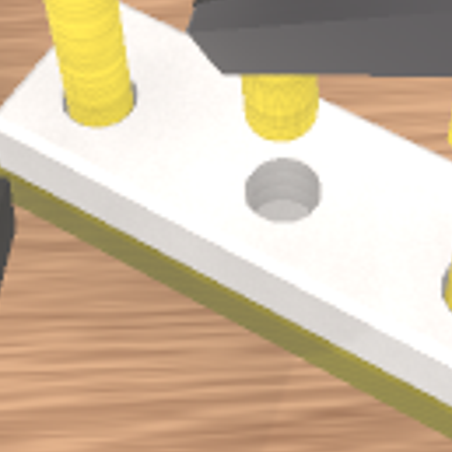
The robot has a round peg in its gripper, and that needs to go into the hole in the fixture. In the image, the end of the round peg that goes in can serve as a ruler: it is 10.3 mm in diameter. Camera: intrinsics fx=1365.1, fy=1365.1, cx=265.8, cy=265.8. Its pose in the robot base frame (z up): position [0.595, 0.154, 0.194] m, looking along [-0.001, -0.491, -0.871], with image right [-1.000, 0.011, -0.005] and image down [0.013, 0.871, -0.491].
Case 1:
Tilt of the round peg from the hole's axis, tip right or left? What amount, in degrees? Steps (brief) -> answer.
Tip at (281, 109)
10 mm back along its center line: (279, 72)
If it were straight, that would be at (281, 65)
The difference has a component of 2.2 px left
At about 7.5 px/mm, that's 2.2 / 7.5 = 0.3 mm
Its rear end leans asin(0.3 / 10) = 2° that way, so its tip points right
Final answer: Right, 2°
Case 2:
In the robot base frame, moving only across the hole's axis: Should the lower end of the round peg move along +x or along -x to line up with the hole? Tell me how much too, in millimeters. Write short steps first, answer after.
Move right ≈ 0.4 mm, along [-1.00, 0.02, 0.00]
Move farther from the camera ≈ -2.5 mm, along [-0.02, -1.00, 0.00]
x: 0.4 × -1.0 + -2.5 × -0.02 = -0.4 mm
Final answer: -x, 0.4 mm
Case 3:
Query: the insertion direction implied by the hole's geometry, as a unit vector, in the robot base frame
[0.00, 0.00, -1.00]
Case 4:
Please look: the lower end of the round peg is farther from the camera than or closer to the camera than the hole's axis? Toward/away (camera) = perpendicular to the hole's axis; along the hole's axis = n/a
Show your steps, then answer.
Tip at (281, 109), hole at (283, 188)
Gap along the axis ≈ 16.6 mm
Pushed straight in, it lands at (280, 174)
Its miss has a component of 13.8 px farther from the camera
Scale that way ≈ 5.6 px/mm
Offset = 13.8 / 5.6 = 2.5 mm
Final answer: Farther
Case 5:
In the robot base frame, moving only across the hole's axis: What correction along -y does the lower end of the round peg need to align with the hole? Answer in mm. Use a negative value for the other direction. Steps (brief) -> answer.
Move right ≈ 0.4 mm, along [-1.00, 0.02, 0.00]
Move farther from the camera ≈ -2.5 mm, along [-0.02, -1.00, 0.00]
y: 0.4 × 0.02 + -2.5 × -1.0 = 2.5 mm
Final answer: -2.5
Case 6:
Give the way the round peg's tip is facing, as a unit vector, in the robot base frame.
[-0.03, -0.12, -0.99]
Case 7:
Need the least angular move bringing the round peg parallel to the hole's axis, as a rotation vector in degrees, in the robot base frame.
[7, -2, 0]
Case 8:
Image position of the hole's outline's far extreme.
(283, 156)
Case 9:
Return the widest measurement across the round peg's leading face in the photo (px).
73 px
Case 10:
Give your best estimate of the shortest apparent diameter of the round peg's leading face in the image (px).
64 px
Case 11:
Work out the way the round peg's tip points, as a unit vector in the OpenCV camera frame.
[0.04, 0.38, 0.92]
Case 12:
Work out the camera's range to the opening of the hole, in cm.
20.4 cm
